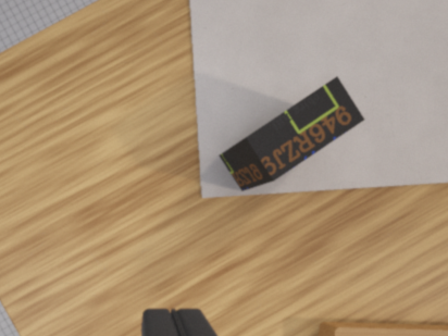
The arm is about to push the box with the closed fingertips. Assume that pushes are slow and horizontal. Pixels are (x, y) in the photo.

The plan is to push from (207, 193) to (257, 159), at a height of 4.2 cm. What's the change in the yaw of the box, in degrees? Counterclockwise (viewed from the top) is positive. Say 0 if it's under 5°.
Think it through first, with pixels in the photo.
In the photo, it goes mostly right.
The center of mass is at (285, 139). Projected to the push's height, it's at (294, 134).
The push's line passes through the center of mass.
Pushing right, through the center of mass, slides it with almost no turn.
Answer: 0
